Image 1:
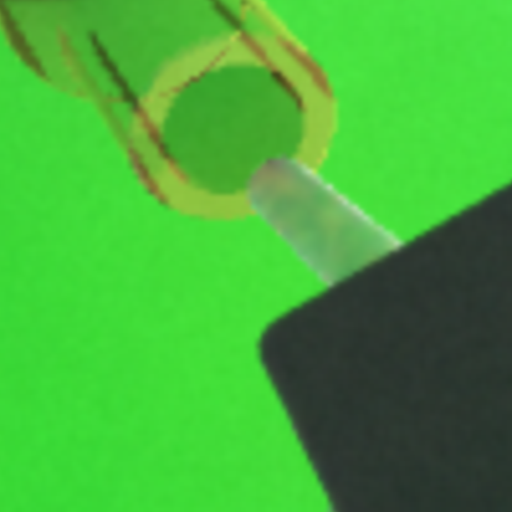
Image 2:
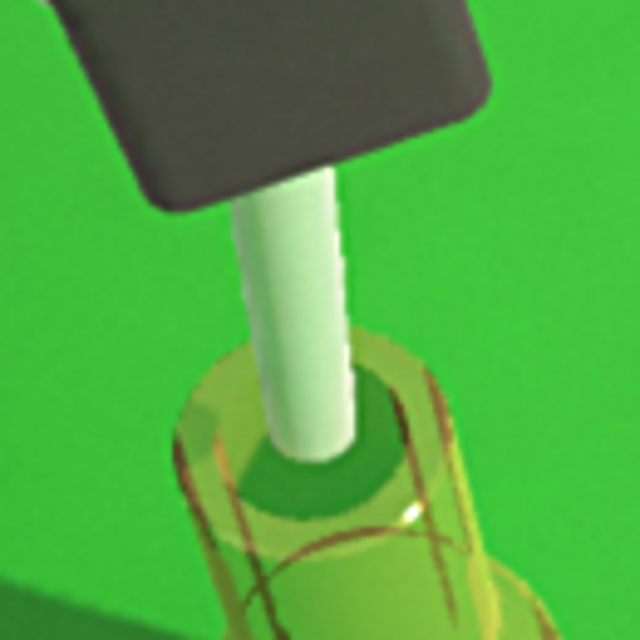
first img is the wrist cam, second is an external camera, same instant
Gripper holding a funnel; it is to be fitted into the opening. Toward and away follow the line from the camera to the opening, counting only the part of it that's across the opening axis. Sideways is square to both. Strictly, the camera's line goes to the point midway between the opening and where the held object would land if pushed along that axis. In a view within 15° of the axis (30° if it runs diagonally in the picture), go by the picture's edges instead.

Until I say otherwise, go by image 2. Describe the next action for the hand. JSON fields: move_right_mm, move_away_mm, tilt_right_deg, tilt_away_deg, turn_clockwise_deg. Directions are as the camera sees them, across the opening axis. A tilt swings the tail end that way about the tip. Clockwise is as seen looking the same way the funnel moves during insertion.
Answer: {"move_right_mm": -0.2, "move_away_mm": 3.2, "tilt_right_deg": -6, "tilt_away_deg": -4, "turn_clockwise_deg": 0}
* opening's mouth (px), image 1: [233, 129]
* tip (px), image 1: [278, 187]
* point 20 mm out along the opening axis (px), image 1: [322, 250]
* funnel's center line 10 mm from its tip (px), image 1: [330, 234]
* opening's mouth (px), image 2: [311, 437]
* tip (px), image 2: [312, 427]
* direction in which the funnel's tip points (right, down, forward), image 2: [-0.06, 0.48, 0.88]
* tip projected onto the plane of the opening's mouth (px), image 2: [327, 478]
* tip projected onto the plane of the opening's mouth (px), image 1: [254, 155]
